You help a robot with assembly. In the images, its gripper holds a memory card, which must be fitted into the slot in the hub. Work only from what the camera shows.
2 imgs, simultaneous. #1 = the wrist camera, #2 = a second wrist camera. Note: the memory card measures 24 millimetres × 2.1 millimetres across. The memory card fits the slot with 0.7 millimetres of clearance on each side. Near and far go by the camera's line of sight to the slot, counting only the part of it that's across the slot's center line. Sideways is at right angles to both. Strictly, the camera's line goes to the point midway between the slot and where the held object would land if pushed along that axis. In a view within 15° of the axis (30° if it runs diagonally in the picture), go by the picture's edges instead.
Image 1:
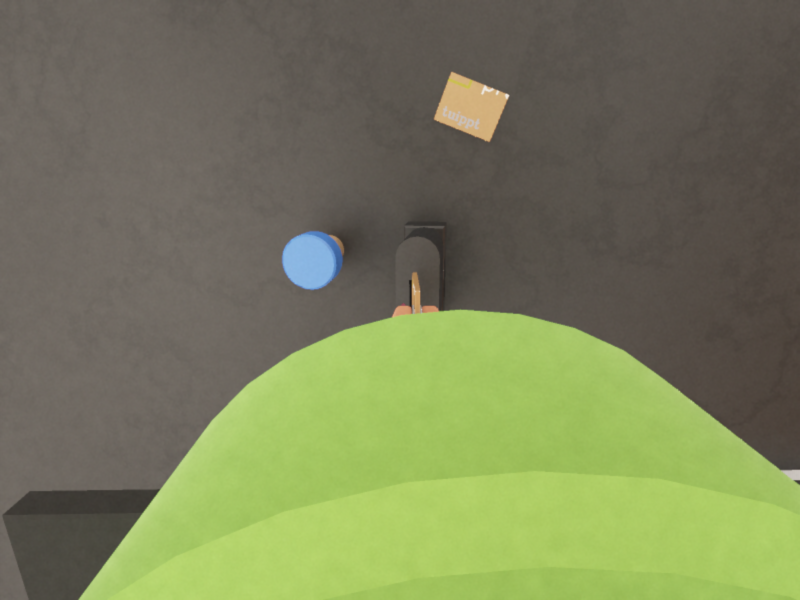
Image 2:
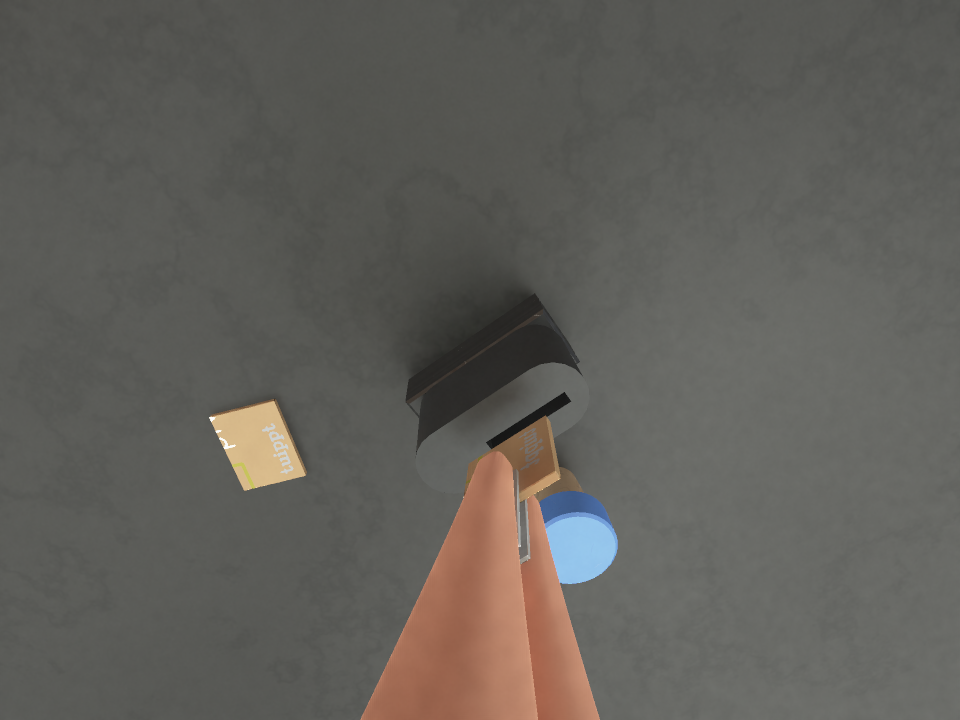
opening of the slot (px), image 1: x=412, y=305
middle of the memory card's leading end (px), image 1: x=414, y=297
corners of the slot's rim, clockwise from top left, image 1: x=409, y=280, x=416, y=280, x=416, y=330, x=409, y=329
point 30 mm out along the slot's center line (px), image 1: x=404, y=327
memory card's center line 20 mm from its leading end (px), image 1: x=416, y=310
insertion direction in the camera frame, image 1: [0.13, -0.30, 0.95]
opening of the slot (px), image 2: x=528, y=422
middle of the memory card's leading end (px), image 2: x=508, y=442
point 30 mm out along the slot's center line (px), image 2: x=546, y=485
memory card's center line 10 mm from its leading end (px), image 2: x=508, y=459
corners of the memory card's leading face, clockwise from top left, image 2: x=468, y=463, x=545, y=415, x=550, y=421, x=473, y=469
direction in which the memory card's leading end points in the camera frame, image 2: [0.05, -0.26, 0.96]
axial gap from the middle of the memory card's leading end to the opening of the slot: 6.9 mm
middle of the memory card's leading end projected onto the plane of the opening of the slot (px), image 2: x=506, y=429
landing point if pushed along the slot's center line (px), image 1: x=416, y=293

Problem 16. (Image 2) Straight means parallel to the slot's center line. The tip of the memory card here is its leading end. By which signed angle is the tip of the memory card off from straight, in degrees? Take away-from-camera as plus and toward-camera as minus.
+8°

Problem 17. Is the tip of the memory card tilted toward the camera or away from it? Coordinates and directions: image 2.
away

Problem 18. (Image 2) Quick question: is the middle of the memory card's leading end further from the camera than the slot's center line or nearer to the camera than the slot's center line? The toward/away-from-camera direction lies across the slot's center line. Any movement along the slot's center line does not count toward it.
further

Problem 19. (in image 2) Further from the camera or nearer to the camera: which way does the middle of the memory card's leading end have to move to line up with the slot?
nearer

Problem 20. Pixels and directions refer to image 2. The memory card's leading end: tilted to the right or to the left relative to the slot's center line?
right

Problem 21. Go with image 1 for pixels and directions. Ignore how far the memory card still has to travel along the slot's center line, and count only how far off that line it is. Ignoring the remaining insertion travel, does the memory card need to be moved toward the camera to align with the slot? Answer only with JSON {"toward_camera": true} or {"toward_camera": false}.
{"toward_camera": false}
